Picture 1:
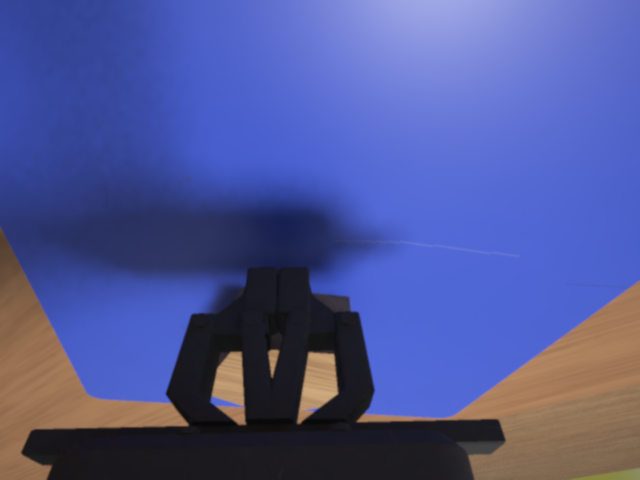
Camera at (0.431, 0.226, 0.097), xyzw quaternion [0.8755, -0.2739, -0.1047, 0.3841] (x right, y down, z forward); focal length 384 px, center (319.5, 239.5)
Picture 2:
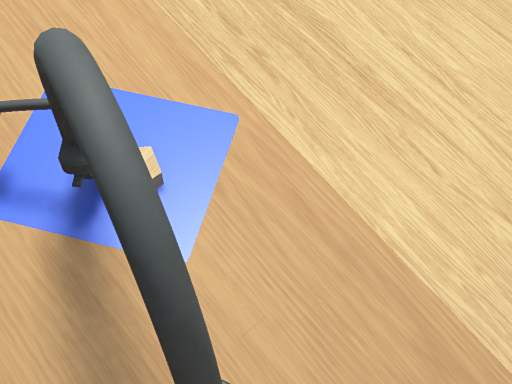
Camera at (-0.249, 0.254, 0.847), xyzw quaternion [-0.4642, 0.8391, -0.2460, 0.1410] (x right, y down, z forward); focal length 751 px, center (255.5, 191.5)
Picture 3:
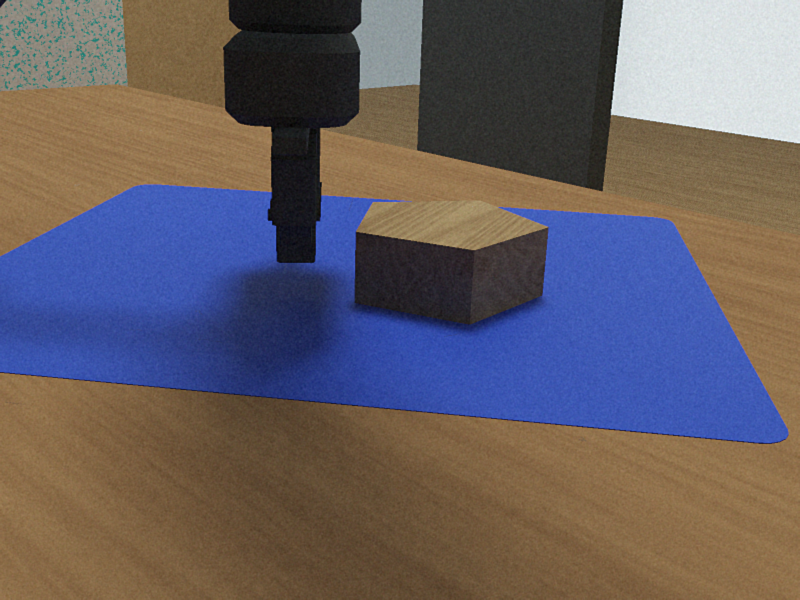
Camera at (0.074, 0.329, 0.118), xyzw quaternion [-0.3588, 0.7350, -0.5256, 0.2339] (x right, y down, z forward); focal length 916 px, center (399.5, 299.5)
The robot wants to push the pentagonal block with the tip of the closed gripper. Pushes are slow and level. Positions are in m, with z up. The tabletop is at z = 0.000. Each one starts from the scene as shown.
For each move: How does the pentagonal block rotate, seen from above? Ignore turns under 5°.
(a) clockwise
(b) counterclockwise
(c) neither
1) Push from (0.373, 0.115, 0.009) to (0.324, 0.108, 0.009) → b
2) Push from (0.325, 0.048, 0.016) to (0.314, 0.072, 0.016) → a
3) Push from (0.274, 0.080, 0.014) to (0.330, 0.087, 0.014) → b
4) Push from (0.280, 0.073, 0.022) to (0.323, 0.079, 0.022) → b
